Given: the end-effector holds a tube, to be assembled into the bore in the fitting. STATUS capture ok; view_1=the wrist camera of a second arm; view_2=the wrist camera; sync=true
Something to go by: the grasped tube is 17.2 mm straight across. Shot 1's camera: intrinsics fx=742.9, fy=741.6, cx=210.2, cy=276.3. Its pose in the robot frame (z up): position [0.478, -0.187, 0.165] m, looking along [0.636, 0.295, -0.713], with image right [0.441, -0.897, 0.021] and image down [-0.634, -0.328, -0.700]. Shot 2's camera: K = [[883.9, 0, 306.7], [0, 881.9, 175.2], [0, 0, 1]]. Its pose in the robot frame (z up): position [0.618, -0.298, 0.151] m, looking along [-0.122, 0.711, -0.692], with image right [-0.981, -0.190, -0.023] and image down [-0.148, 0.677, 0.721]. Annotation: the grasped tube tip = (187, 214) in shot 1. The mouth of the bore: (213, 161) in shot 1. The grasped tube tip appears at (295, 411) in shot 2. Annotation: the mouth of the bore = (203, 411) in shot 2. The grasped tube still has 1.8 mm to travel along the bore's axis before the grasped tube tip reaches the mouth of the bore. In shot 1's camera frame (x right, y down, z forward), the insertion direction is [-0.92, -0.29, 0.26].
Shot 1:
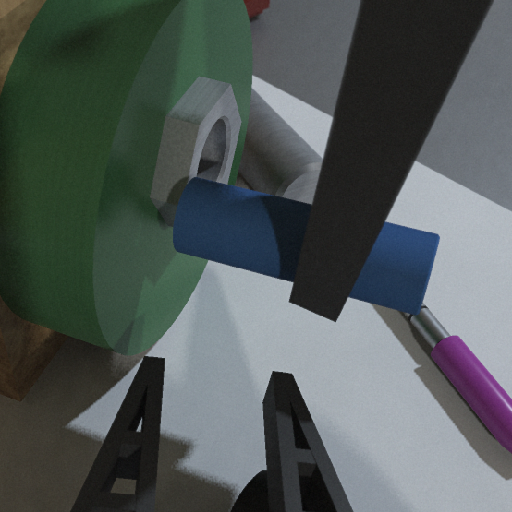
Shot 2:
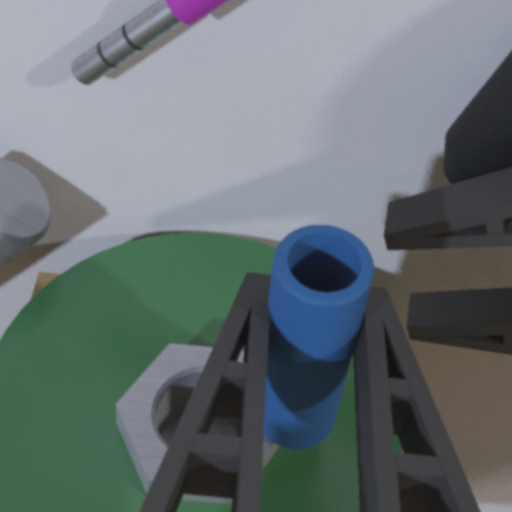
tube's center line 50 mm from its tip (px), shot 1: (412, 271)
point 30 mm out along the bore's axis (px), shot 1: (334, 194)
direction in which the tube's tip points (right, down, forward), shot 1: [-0.93, -0.25, 0.25]
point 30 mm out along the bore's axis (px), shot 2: (210, 333)
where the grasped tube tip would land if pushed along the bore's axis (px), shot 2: (294, 415)
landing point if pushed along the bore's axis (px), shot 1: (180, 212)
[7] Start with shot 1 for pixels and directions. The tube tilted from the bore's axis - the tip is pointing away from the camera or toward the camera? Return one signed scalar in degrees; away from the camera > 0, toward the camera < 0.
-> 0
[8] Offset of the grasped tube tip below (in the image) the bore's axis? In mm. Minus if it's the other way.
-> 13.5
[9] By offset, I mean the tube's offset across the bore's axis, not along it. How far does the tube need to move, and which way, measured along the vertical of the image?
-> 13.5 mm toward the top
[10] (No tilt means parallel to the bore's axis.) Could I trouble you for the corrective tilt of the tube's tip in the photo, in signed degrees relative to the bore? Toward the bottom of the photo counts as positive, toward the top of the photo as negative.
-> -2°
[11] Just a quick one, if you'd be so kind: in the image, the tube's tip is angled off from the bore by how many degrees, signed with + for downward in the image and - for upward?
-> +2°
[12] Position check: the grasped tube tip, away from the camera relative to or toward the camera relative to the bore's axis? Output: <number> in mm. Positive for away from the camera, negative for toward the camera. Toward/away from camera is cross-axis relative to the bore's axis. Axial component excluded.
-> -14.1
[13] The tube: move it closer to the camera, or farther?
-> Farther
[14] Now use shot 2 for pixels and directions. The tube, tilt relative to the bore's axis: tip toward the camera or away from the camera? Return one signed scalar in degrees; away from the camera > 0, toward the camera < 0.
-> 1
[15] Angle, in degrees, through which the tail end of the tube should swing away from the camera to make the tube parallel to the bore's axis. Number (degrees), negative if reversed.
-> 1
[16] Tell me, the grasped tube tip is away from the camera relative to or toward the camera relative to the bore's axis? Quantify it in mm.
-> away, 2.6 mm
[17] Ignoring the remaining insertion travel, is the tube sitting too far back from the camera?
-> Yes.
